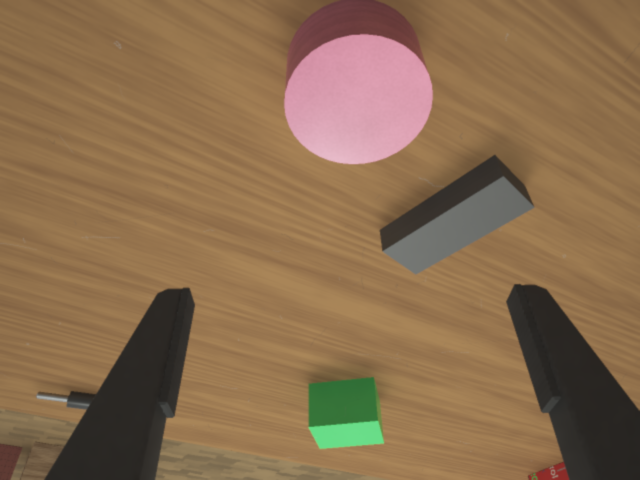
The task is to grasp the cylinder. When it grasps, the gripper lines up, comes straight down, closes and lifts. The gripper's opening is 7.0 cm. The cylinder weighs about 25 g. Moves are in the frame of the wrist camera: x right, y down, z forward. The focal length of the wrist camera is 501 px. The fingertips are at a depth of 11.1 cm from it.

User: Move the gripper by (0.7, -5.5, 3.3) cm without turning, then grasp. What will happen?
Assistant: It's held firmly, and lifts cleanly.

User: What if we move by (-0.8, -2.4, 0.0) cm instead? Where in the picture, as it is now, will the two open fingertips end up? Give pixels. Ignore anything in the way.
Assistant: (156, 184) and (473, 181)
